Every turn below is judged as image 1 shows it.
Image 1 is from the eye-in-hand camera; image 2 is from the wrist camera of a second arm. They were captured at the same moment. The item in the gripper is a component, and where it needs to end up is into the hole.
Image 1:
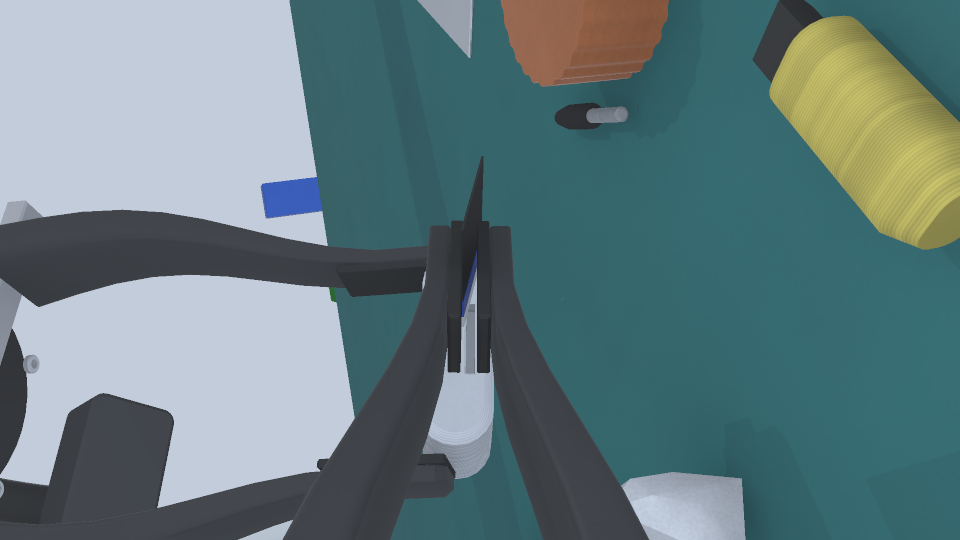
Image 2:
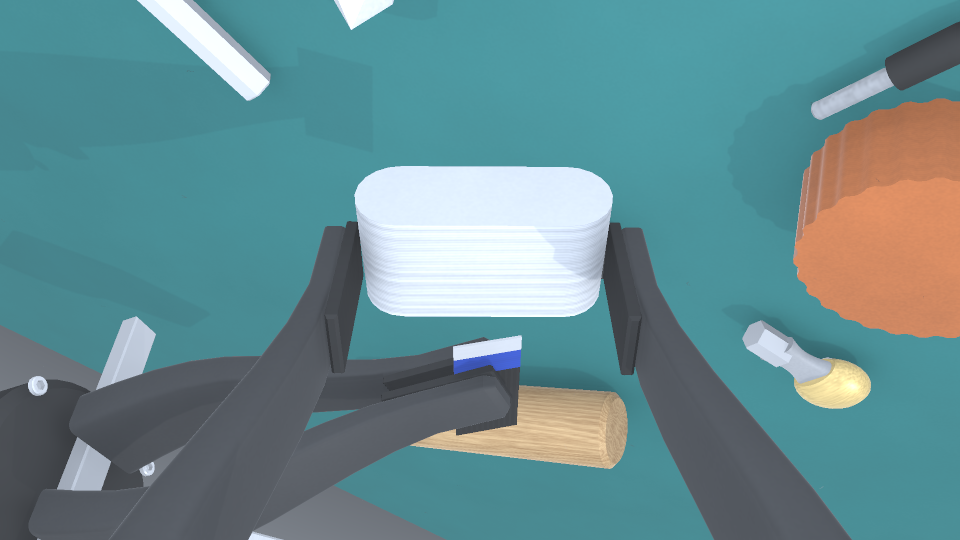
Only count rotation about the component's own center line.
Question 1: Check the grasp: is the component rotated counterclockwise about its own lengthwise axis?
no
